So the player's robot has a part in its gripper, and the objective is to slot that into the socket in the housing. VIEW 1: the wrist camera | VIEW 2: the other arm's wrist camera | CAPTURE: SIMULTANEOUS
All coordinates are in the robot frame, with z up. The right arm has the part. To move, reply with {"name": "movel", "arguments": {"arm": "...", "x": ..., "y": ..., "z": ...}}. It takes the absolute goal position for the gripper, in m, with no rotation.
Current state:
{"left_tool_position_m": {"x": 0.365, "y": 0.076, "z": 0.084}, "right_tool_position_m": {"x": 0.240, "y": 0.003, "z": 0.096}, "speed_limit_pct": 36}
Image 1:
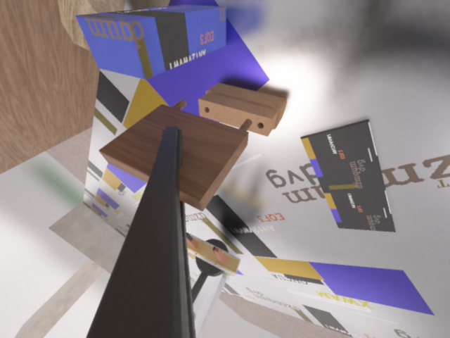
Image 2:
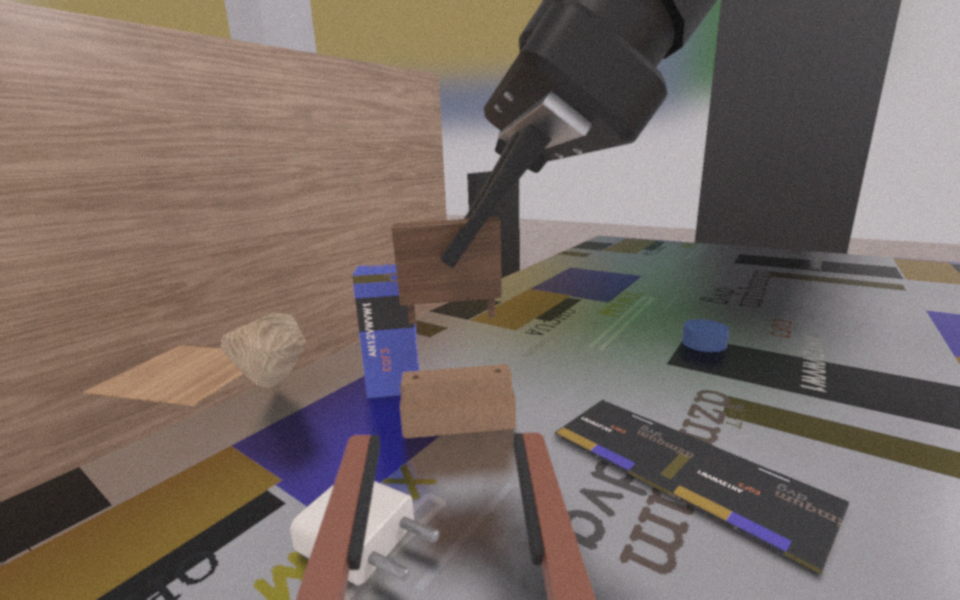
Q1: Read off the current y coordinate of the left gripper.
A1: 0.076 m
